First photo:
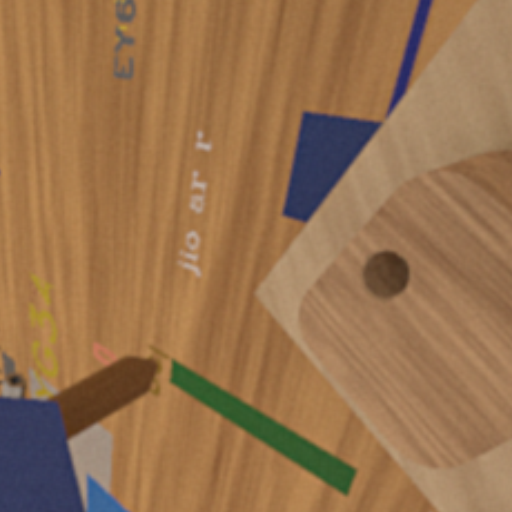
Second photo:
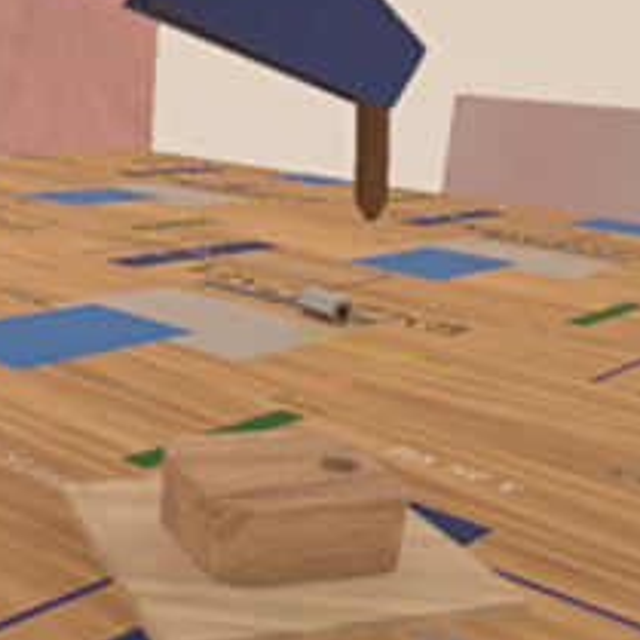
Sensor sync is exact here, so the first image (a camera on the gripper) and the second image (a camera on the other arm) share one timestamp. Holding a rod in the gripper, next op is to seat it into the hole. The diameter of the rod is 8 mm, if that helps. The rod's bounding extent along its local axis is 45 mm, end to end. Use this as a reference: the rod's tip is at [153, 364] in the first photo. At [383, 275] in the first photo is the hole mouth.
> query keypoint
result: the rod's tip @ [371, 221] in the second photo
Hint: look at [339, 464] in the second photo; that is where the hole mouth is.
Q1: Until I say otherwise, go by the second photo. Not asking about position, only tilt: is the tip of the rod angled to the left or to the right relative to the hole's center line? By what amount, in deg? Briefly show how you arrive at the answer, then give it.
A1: Tip at [371, 221]
20 mm back along its center line: [372, 133]
If it were straight, that would be at [381, 133]
The difference has a component of 9.4 px to the left
At about 4.43 px/mm, that's 9.4 / 4.43 = 2.1 mm
Its back end leans asin(2.1 / 20) = 6° that way, so its tip points to the right
=> 6 deg right
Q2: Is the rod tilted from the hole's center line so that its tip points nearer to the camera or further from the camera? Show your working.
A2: If it were straight, the rod would be seen about 82° from end-on
It's seen about 79° from end-on
Its back end leans 82 - 79 = 3° nearer to the camera, so its tip points further from the camera
=> Further
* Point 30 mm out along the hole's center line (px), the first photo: [283, 316]
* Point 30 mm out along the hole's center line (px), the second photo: [353, 349]
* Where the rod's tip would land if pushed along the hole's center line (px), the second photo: [342, 461]
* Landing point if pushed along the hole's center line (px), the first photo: [372, 276]
